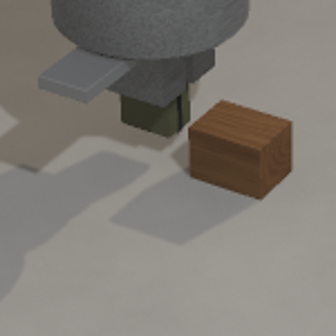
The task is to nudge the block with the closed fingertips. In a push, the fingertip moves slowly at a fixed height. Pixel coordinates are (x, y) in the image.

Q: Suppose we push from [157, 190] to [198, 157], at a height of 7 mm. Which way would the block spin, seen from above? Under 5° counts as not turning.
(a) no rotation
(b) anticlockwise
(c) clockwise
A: c
